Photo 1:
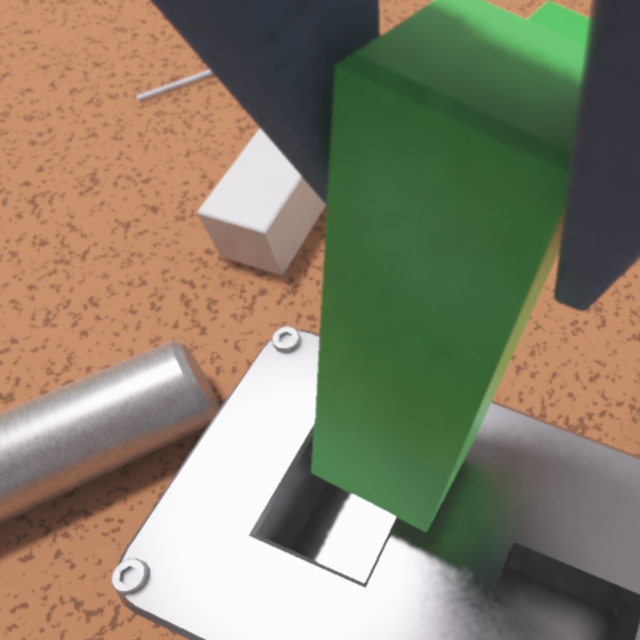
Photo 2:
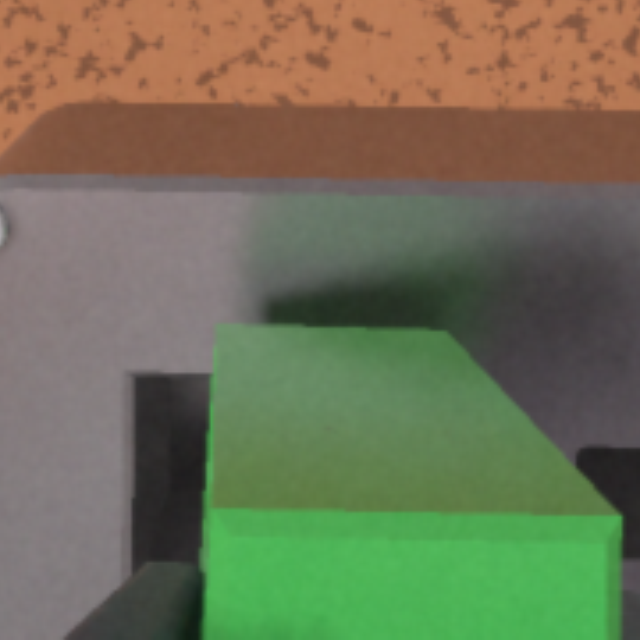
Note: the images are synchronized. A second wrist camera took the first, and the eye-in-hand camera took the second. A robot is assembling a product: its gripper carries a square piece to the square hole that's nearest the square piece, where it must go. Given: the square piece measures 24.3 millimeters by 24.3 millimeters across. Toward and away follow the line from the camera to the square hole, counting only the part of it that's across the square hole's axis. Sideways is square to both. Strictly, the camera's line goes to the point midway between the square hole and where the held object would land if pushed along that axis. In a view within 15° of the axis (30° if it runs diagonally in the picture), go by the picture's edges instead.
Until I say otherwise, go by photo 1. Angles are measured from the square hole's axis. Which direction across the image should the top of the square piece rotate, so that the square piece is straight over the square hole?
Left
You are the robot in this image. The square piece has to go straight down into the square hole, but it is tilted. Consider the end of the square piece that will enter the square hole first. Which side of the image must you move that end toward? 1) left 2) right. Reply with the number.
2
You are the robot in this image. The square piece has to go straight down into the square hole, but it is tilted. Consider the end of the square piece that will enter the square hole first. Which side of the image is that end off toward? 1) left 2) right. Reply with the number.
1
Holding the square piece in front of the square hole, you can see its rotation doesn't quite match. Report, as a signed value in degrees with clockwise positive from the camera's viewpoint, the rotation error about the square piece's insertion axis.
+2 degrees
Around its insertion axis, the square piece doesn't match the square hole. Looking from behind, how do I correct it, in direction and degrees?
Counter-clockwise by 2°
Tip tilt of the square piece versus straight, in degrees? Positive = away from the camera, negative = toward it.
-4°
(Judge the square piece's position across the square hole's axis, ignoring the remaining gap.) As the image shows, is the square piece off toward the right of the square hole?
Yes
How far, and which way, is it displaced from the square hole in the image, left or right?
14.5 mm right
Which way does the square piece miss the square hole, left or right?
right
